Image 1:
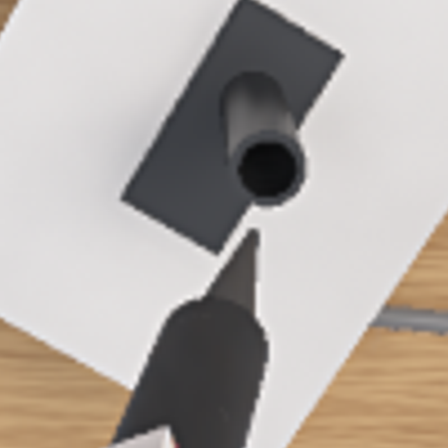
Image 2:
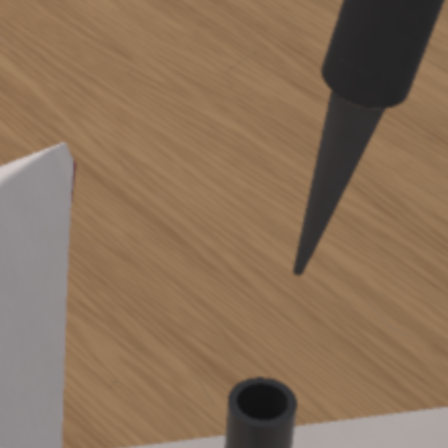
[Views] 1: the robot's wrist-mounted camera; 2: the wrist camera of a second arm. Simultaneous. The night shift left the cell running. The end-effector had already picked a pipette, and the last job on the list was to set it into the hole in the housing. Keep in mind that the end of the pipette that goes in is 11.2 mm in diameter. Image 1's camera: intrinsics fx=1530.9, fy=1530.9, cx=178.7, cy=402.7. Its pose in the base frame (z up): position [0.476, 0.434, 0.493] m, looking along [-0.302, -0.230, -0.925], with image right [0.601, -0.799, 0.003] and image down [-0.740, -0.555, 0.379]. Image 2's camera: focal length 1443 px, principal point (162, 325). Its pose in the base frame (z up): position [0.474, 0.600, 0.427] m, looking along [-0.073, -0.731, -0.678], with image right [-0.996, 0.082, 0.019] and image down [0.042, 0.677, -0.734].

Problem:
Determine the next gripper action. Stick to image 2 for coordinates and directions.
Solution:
Tilt the pipette's rear end 10° left and 3° to the far side, pivoting on its leading end. Move the pipette 4.7 mm left and 1.9 mm to the far side. Then slide it straight in.
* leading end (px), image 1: (253, 234)
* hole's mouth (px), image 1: (267, 169)
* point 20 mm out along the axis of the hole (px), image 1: (273, 194)
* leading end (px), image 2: (297, 271)
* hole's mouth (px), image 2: (262, 401)
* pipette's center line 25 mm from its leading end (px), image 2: (329, 181)
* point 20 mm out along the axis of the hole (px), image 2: (268, 336)
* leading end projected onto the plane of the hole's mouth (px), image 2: (282, 409)
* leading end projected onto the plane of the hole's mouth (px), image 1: (243, 177)
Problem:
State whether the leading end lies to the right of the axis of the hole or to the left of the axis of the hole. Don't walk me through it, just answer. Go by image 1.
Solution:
left
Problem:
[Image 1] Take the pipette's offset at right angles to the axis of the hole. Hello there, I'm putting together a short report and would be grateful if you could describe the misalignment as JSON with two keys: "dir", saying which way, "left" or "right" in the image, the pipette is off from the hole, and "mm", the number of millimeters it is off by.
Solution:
{"dir": "left", "mm": 4.8}
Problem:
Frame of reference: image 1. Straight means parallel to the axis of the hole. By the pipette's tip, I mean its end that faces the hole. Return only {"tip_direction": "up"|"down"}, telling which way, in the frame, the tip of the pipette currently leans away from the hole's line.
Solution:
{"tip_direction": "up"}
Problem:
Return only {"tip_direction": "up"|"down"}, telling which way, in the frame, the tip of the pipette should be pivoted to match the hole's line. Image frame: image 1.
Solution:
{"tip_direction": "down"}
